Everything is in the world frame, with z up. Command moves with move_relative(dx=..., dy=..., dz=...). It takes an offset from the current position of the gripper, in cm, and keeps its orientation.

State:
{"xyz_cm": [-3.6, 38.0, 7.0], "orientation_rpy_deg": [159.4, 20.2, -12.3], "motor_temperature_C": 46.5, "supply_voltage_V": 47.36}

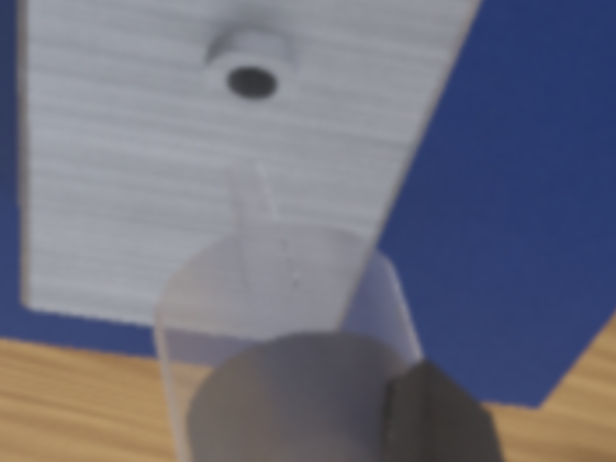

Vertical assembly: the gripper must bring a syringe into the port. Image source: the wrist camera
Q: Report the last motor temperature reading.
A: 46.5 C
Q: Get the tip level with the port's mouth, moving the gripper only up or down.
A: move_relative(dx=0.0, dy=0.0, dz=-1.1)
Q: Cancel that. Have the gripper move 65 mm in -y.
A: move_relative(dx=0.0, dy=-6.5, dz=0.0)
